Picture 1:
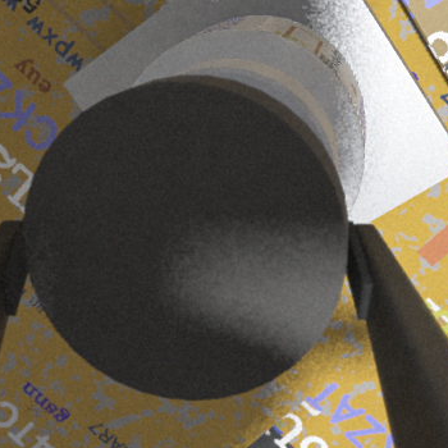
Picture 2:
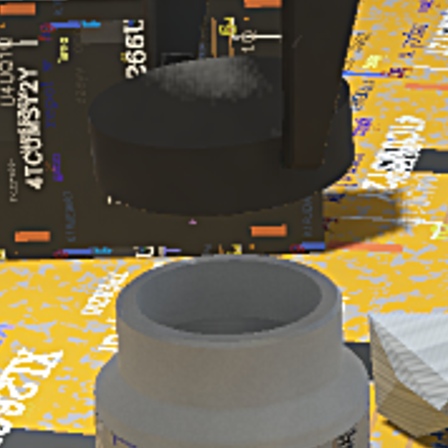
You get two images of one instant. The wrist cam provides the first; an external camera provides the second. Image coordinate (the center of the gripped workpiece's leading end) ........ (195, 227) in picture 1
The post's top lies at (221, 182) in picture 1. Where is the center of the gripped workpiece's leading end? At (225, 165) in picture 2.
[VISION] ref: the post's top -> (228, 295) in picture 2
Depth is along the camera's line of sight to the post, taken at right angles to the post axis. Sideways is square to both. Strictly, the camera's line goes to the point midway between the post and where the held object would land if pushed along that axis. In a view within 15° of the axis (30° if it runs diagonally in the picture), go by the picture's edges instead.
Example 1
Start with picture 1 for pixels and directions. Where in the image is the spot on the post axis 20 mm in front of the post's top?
(202, 211)
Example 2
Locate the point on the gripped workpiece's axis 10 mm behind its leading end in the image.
(183, 243)
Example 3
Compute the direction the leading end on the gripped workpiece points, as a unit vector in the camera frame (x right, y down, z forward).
[0.21, -0.27, 0.94]
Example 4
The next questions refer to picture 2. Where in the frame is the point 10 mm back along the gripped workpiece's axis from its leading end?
(220, 117)
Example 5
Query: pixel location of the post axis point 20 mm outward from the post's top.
(225, 203)
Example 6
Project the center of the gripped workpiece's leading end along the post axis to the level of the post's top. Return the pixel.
(229, 295)
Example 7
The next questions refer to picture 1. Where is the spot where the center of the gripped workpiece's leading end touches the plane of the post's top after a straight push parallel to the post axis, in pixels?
(222, 183)
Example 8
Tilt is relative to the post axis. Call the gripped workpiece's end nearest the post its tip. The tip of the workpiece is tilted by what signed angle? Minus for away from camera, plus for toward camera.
-3°
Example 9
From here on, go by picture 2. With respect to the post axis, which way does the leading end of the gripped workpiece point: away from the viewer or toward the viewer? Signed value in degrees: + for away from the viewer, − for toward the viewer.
1
